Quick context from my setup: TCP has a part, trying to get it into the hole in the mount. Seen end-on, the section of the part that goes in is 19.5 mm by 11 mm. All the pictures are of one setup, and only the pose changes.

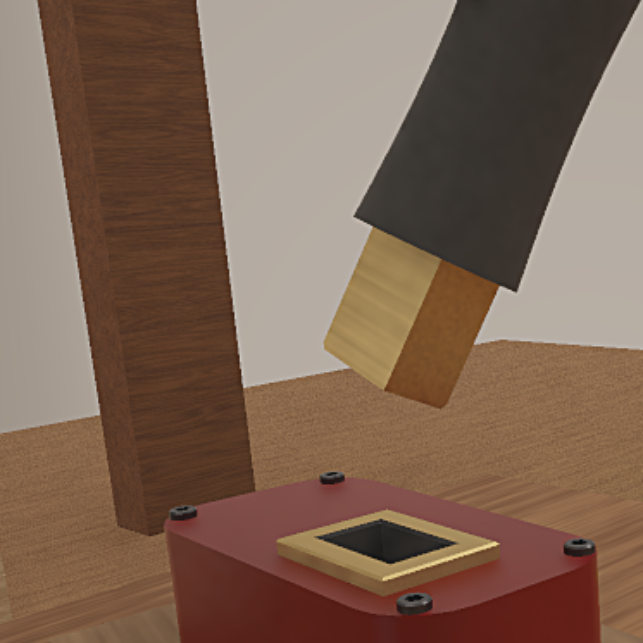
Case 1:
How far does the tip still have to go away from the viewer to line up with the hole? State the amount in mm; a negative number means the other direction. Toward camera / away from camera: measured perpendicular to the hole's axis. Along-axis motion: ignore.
2.5

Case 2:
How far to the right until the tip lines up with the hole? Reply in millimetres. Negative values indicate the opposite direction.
-1.6

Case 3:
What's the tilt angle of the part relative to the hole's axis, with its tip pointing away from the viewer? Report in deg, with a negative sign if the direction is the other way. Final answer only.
0

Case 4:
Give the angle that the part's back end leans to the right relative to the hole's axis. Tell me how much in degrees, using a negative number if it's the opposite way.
28
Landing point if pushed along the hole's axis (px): [396, 543]
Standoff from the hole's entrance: 25.7 mm

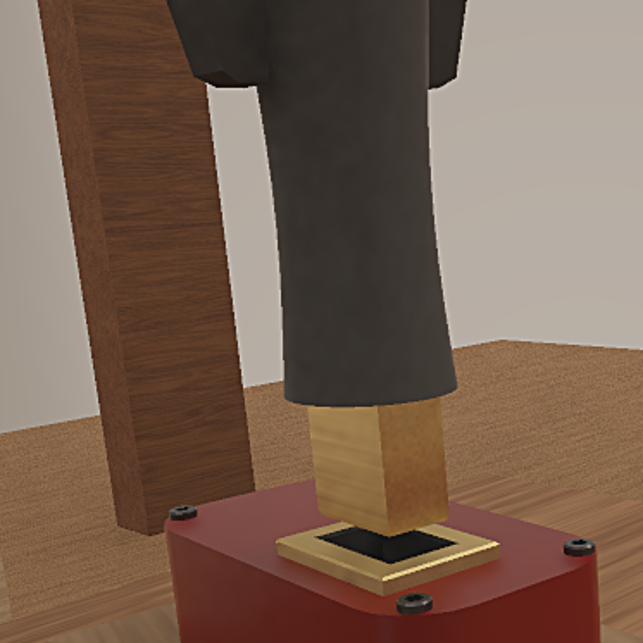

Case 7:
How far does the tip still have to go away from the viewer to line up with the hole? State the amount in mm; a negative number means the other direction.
0.0

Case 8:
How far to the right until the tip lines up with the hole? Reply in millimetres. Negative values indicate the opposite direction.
0.0

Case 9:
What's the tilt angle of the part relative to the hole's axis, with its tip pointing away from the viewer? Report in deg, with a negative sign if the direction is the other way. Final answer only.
0

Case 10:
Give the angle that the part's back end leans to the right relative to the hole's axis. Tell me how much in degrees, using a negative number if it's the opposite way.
0
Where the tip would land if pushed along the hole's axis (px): [385, 540]
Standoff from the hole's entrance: 3.7 mm

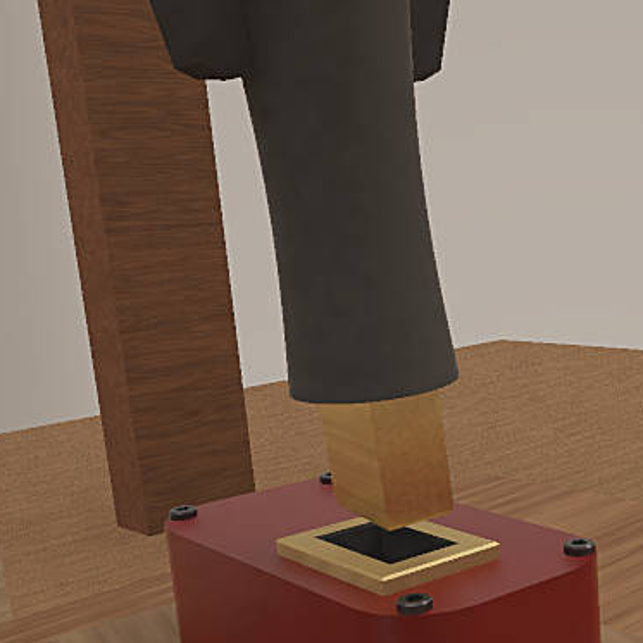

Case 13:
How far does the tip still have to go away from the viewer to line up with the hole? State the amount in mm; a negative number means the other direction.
-0.6

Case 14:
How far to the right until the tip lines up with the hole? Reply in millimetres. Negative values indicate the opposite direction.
-1.7

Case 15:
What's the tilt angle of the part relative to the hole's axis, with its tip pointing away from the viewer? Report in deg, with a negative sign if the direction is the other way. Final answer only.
2

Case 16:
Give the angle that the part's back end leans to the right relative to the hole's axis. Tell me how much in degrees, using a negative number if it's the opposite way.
-3
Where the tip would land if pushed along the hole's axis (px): [396, 537]
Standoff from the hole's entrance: 4.7 mm

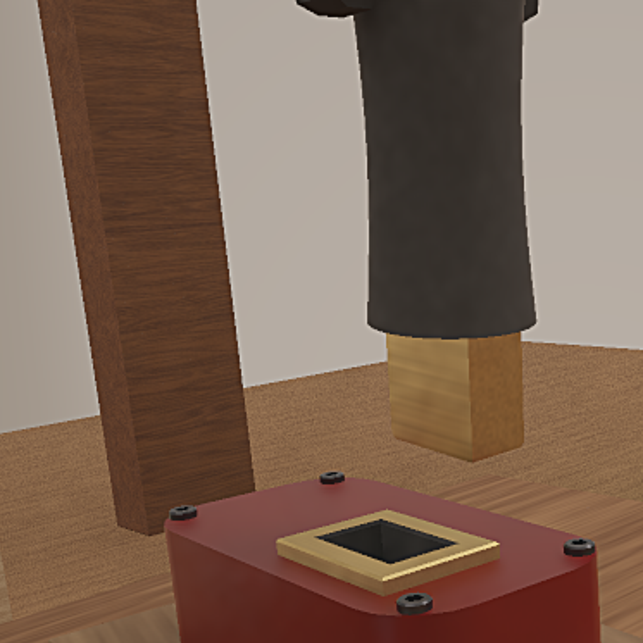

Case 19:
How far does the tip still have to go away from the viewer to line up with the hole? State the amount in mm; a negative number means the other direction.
-8.0

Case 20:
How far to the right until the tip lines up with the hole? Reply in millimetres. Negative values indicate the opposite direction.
-12.5

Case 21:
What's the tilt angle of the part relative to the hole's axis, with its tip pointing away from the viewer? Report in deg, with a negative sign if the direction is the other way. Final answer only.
5

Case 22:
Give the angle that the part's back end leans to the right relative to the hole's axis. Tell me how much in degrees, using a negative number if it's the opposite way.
2
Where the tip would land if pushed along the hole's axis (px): [463, 518]
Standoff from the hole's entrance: 12.7 mm

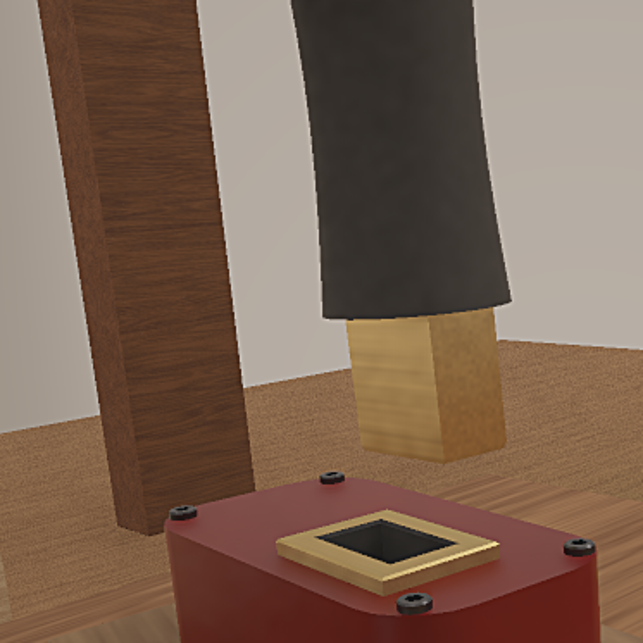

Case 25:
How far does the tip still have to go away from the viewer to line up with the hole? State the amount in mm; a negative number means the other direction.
13.4

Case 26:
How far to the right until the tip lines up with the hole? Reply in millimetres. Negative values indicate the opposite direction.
-8.2

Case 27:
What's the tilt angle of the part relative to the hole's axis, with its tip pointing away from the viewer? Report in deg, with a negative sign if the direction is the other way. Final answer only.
-1

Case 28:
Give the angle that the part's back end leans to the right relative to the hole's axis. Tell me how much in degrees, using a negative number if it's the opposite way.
-2
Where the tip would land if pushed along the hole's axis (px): [442, 561]
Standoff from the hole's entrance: 16.8 mm

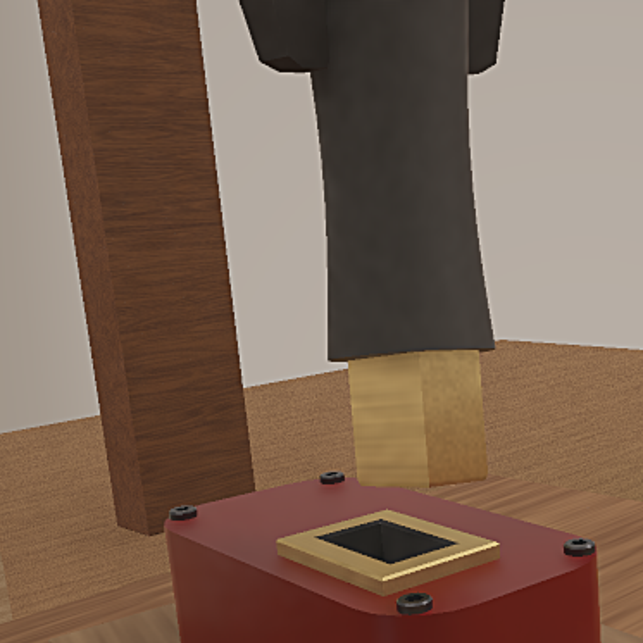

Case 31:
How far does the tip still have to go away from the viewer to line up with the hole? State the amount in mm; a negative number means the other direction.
-1.6

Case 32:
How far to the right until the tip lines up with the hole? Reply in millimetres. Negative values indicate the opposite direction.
-6.4

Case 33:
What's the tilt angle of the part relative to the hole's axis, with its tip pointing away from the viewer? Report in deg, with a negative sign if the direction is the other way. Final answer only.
-10

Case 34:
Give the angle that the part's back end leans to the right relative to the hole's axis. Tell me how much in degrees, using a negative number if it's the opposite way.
0
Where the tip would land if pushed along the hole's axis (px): [426, 533]
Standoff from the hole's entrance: 8.2 mm

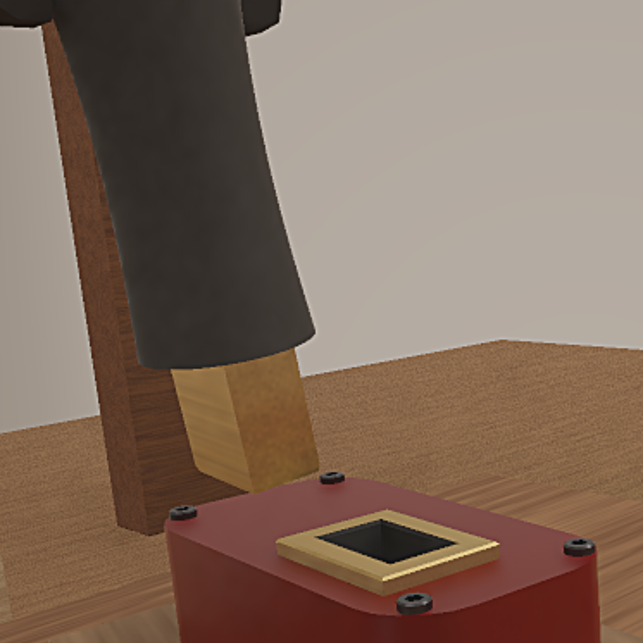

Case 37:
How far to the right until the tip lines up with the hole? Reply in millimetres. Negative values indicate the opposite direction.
17.9

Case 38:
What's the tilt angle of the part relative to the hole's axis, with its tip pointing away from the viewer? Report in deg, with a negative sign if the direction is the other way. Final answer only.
5

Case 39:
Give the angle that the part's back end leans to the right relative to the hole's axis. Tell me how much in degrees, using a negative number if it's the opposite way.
-6
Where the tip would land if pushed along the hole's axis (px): [266, 546]
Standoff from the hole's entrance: 12.1 mm

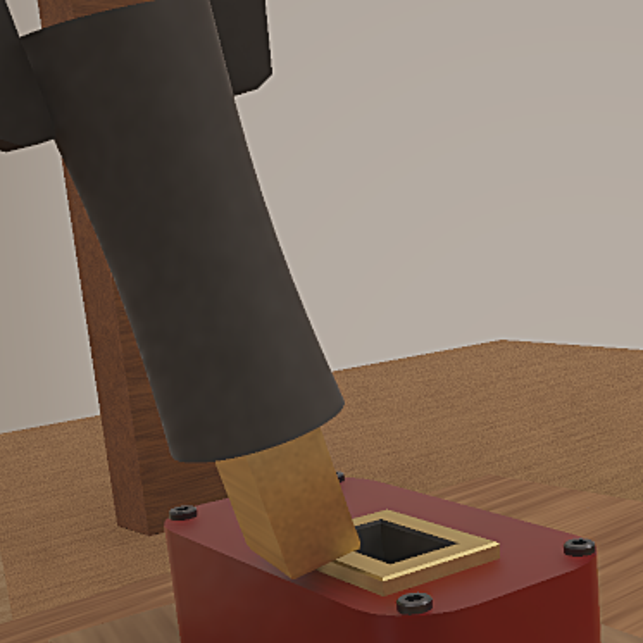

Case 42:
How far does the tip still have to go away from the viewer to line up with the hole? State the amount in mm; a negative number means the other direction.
4.7

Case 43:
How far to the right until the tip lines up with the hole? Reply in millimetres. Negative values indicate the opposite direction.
12.2

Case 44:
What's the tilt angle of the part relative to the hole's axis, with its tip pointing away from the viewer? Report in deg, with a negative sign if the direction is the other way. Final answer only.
4

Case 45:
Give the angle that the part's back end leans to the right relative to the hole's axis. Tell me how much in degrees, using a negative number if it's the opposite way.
-12
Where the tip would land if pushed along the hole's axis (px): [304, 558]
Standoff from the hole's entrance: 1.4 mm
